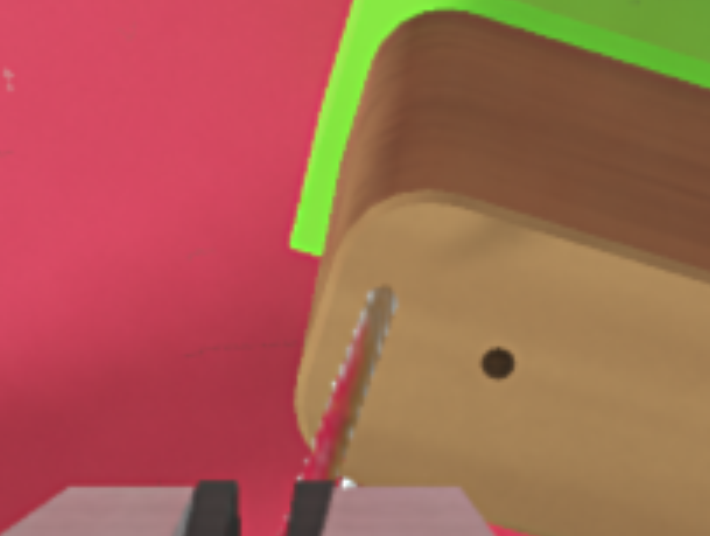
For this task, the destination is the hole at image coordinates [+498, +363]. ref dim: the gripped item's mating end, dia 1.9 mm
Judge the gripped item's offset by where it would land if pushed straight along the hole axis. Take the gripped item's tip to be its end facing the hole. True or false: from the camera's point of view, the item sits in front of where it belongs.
True
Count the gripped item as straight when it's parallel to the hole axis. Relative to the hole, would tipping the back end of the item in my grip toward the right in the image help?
Yes
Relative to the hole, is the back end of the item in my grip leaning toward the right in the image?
No
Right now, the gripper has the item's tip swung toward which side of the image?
Right
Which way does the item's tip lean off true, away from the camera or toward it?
Away
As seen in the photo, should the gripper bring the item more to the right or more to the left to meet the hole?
It should bring it more to the right.
